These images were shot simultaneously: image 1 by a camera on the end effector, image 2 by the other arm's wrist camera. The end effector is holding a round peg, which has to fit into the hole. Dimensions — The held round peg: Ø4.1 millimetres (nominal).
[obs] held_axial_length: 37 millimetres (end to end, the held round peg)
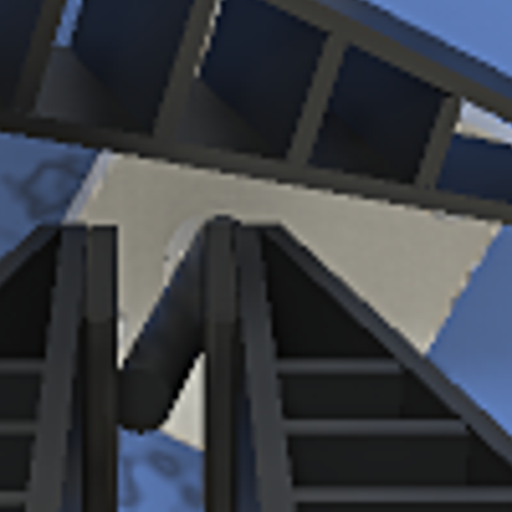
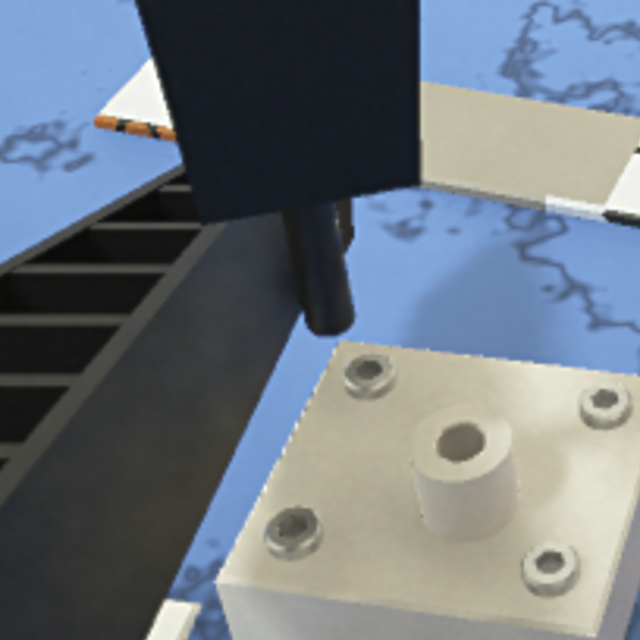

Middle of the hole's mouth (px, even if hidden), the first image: (223, 290)
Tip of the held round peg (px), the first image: (223, 242)
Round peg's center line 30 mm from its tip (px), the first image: (157, 367)
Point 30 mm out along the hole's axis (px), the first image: (232, 406)
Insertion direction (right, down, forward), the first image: [-0.02, -0.23, 0.97]
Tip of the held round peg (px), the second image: (330, 317)
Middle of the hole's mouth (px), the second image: (460, 441)
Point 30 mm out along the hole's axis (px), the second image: (416, 185)
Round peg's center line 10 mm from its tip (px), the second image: (314, 239)
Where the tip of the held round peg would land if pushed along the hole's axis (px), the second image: (363, 470)
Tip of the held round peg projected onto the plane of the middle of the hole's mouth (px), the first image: (218, 182)
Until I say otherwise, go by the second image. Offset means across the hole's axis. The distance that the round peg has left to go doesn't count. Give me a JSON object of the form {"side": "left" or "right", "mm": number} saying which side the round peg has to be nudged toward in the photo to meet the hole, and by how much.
{"side": "right", "mm": 8.7}
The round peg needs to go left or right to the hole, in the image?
Right
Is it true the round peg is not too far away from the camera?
Yes
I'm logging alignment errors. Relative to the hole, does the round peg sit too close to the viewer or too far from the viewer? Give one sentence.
It sits too close to the viewer.
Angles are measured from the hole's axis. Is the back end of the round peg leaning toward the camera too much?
Yes
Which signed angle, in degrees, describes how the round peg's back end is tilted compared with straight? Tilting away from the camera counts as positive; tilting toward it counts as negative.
-9°
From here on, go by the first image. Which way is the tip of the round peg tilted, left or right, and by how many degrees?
Right, 9 degrees
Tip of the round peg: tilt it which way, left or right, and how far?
9° to the left
